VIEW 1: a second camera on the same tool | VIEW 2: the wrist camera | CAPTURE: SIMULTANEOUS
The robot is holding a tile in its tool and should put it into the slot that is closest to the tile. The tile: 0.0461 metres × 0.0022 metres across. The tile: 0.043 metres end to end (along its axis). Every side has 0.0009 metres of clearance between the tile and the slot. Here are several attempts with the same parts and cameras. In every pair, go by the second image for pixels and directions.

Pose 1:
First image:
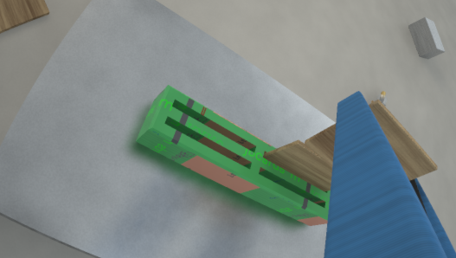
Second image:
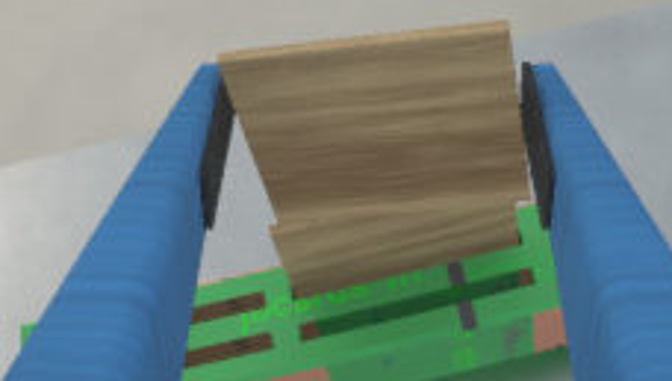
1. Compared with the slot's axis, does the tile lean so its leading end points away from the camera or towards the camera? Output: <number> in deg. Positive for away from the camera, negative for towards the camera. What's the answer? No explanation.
-8
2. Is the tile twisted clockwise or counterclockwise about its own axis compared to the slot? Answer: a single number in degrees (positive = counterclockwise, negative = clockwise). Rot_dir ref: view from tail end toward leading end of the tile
-12
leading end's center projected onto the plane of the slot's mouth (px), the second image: (419, 279)
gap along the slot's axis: 28.1 mm

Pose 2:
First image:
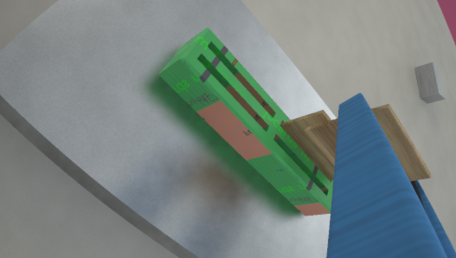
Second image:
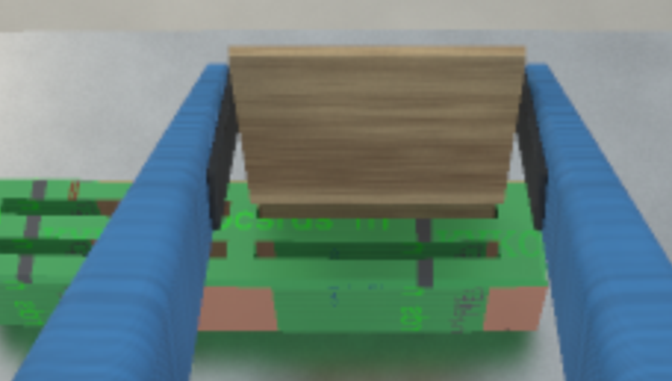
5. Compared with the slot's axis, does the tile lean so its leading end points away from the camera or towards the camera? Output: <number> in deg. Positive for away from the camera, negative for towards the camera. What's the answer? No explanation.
0
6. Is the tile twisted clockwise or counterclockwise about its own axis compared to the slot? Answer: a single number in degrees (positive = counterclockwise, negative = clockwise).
0
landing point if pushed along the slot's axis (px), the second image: (377, 250)
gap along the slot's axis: 18.1 mm

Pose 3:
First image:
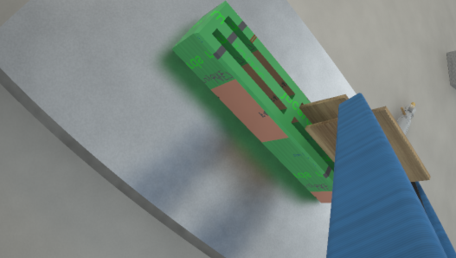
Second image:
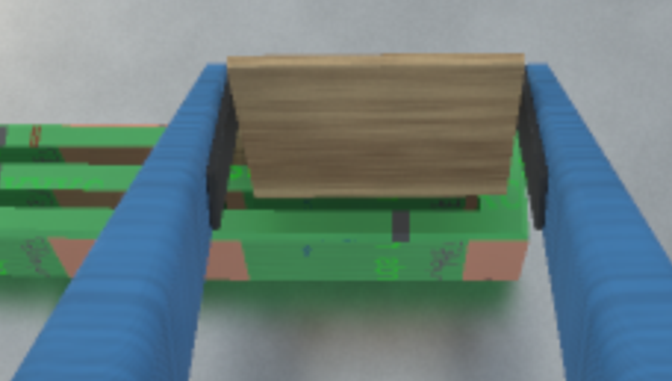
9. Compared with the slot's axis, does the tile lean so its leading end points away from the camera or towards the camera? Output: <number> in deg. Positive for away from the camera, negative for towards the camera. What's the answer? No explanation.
-2
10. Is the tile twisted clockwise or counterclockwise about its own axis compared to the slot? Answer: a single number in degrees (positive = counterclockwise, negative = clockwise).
0
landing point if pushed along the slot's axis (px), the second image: (380, 199)
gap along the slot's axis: 3.2 mm

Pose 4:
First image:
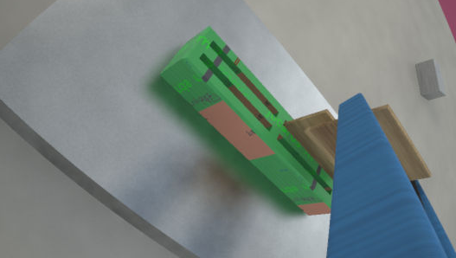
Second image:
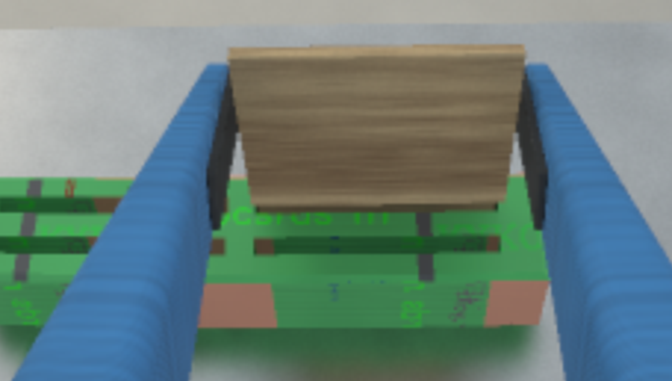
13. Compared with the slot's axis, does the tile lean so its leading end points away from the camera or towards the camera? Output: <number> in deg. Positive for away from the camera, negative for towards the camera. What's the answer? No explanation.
0
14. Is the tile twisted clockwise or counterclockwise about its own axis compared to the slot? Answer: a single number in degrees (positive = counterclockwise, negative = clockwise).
0
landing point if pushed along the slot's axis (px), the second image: (378, 244)
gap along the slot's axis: 15.7 mm

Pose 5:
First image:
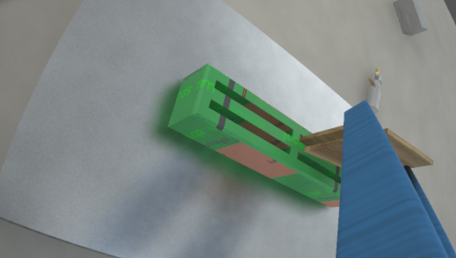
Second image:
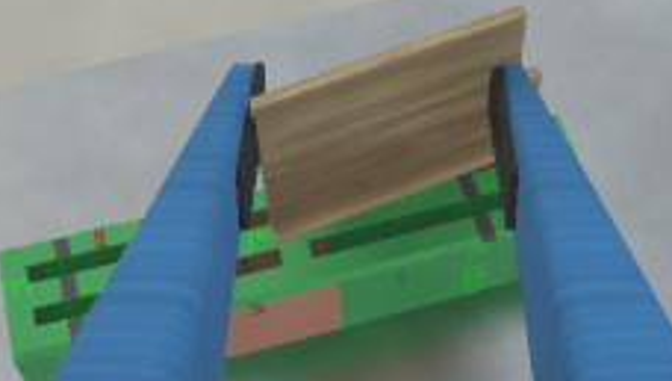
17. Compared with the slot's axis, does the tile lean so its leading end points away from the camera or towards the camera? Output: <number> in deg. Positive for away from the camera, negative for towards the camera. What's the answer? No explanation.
2
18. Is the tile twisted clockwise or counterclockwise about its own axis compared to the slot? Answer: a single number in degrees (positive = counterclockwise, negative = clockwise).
6
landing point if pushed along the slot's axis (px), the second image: (391, 225)
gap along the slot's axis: 10.2 mm

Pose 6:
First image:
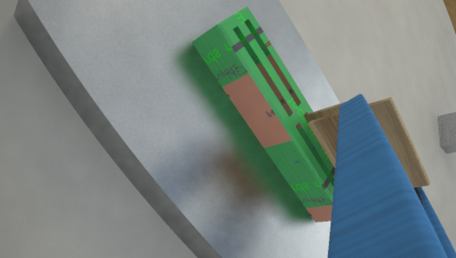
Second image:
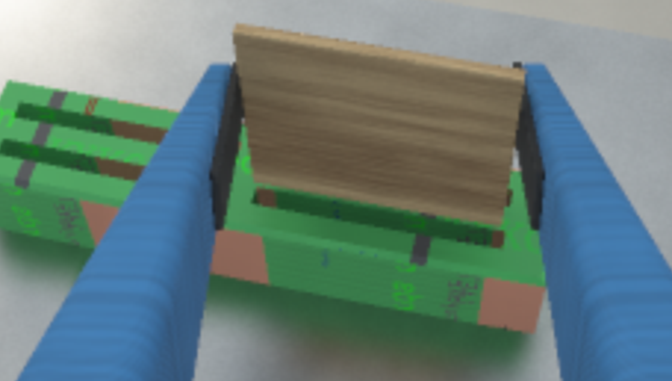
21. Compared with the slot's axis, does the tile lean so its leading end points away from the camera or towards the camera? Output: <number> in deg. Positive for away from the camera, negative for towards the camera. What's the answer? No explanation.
0
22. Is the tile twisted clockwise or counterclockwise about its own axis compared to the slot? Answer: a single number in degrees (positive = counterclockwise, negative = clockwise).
0
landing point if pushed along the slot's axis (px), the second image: (377, 218)
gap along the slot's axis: 6.2 mm
